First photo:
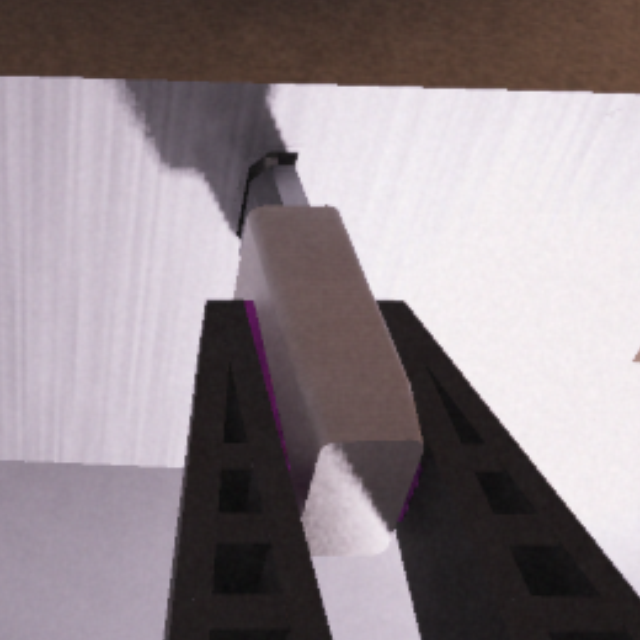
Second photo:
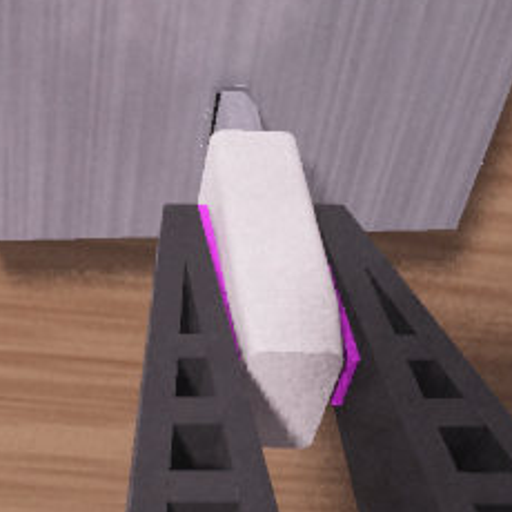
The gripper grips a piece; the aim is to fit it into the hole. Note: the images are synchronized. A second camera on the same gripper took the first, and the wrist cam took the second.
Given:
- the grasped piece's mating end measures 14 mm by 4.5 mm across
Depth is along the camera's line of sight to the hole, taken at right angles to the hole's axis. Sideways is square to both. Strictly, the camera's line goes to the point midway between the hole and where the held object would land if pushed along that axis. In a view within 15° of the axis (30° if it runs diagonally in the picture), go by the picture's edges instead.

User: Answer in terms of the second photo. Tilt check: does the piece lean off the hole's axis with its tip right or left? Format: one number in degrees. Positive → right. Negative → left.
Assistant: 6

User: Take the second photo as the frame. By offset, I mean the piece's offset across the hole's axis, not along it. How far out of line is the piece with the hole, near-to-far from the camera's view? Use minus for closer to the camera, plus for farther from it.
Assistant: -1.2 mm

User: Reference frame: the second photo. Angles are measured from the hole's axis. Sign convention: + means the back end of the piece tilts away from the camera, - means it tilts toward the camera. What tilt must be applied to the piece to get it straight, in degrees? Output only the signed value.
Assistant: -2

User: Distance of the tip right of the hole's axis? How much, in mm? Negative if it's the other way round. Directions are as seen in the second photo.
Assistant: 0.5

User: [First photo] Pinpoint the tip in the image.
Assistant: (264, 216)

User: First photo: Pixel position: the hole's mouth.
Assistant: (264, 202)

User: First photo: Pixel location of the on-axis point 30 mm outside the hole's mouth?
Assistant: (297, 419)

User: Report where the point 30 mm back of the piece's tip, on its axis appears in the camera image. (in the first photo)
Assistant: (329, 419)

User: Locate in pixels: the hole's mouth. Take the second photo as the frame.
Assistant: (228, 140)

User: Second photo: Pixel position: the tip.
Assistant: (231, 135)

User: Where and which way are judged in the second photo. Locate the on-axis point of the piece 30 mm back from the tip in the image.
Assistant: (267, 326)

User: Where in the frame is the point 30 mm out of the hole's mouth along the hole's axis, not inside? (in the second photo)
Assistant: (292, 313)

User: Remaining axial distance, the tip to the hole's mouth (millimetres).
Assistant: 0.9 mm

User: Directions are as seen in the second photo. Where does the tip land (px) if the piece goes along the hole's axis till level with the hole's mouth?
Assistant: (229, 131)

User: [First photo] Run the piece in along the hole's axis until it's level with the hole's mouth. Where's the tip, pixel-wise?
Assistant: (263, 211)
